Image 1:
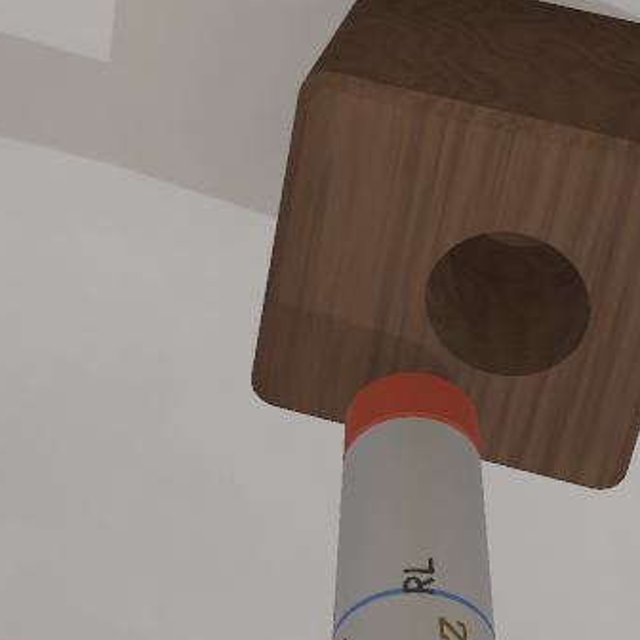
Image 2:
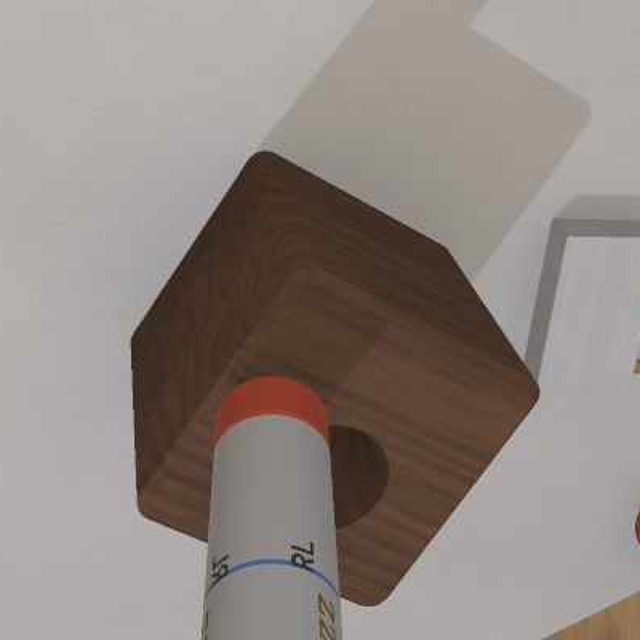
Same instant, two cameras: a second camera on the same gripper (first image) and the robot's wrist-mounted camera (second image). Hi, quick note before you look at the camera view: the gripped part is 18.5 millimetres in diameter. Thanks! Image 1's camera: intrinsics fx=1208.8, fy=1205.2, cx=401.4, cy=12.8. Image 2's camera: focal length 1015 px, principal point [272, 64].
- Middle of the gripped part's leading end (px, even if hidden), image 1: [411, 419]
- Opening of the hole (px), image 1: [506, 305]
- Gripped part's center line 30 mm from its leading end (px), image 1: [413, 601]
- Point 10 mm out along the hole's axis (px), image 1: [500, 346]
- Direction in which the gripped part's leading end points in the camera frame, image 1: [0.00, -0.40, 0.91]
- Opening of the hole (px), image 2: [327, 479]
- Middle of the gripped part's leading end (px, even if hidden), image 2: [271, 416]
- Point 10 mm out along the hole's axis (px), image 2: [339, 520]
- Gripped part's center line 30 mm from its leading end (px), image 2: [271, 570]
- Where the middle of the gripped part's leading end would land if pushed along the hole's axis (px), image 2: [267, 399]
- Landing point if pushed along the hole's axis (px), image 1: [416, 400]
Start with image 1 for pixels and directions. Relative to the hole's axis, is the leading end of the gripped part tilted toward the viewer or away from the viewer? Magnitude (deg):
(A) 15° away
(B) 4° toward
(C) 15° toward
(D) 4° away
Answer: B
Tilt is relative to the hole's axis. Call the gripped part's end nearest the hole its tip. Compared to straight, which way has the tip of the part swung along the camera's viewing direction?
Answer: Toward the camera
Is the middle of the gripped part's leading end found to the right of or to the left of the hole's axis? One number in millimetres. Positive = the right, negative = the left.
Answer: -10
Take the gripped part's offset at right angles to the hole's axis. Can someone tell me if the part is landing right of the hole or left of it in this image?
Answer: It's landing left of it.
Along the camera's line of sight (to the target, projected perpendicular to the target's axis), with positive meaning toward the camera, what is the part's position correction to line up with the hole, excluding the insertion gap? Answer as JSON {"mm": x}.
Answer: {"mm": 19}
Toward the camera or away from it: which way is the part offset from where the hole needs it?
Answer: Away
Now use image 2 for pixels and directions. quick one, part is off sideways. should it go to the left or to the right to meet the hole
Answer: to the right
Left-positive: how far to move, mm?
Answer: -6 mm
